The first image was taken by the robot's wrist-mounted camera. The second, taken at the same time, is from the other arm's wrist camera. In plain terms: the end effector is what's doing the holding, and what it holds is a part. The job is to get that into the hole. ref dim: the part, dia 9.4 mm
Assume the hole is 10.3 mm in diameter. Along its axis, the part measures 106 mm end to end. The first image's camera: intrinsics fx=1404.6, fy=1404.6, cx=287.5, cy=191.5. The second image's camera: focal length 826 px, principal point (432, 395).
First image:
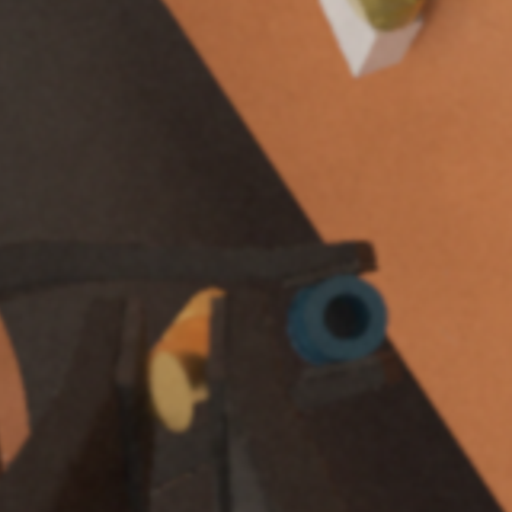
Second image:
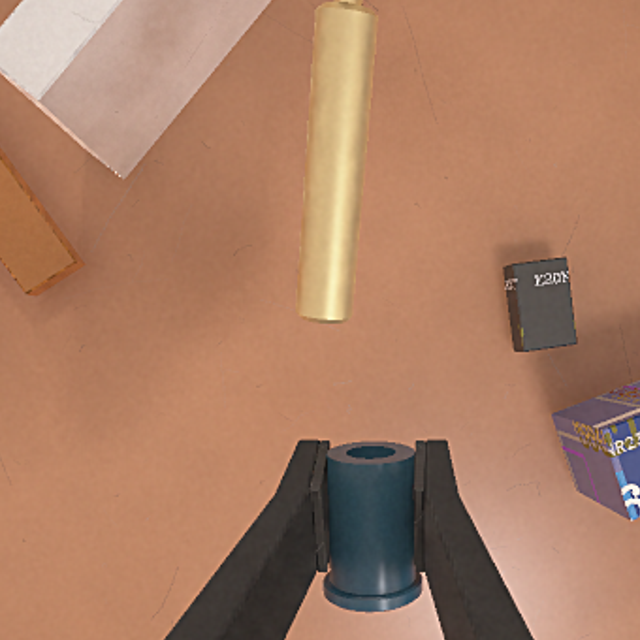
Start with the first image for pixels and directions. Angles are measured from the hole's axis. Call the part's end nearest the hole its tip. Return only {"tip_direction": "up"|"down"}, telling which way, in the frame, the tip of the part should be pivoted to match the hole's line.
{"tip_direction": "down"}
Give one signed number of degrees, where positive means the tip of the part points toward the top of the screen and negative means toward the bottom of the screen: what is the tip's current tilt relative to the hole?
7
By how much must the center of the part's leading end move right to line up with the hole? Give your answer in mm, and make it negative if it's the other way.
29.0
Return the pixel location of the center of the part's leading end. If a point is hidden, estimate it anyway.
(212, 314)
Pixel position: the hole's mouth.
(346, 317)
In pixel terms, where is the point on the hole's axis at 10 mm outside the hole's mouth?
(352, 315)
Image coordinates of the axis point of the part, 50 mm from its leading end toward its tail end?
(198, 341)
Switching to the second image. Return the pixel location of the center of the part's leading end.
(323, 319)
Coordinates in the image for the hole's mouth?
(371, 452)
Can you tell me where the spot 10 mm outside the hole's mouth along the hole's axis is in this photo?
(370, 404)
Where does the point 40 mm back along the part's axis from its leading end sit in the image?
(343, 61)
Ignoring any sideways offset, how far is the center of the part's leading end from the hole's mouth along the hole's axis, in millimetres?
30.4 mm
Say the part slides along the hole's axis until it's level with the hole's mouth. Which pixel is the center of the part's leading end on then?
(328, 495)
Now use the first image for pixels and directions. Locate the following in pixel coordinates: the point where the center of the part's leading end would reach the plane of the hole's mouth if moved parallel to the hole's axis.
(210, 320)
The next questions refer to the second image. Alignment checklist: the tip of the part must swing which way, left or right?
right
